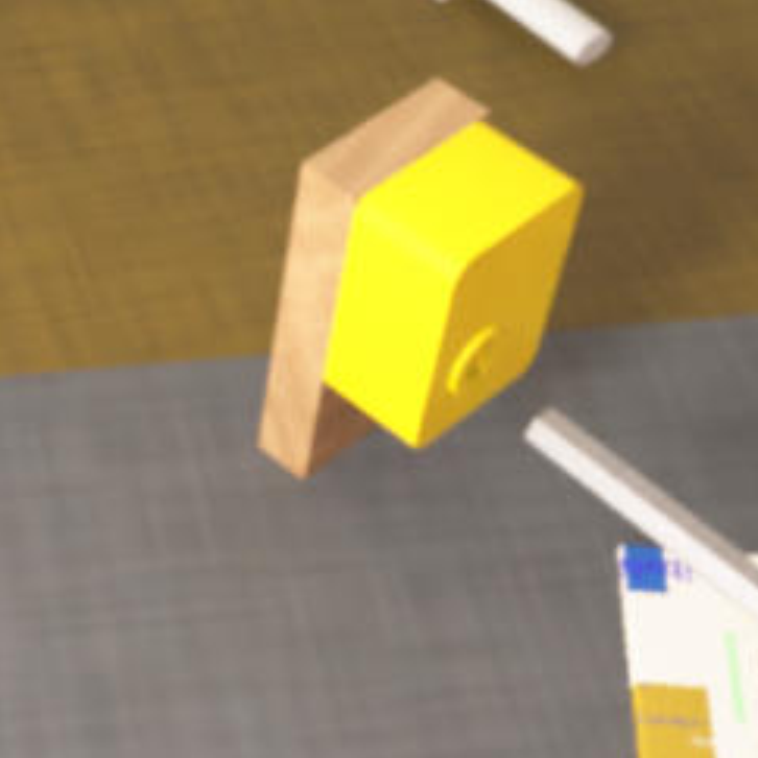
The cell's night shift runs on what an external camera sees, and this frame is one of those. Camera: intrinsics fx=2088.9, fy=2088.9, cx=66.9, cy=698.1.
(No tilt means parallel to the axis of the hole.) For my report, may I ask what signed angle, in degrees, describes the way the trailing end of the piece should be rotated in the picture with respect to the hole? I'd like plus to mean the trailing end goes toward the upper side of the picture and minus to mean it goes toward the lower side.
+2°
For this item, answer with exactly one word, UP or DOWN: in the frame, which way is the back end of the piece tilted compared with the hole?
DOWN
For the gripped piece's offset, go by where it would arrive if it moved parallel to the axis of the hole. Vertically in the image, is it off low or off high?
Low
